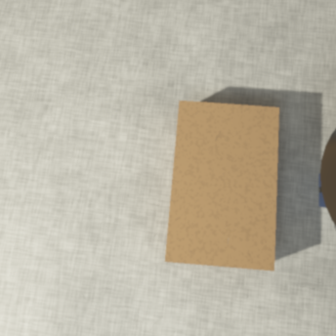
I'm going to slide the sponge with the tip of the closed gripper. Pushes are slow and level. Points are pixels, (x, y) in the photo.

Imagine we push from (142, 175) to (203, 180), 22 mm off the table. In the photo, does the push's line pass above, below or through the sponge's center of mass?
Through it

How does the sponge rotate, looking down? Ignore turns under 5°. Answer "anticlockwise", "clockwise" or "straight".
straight
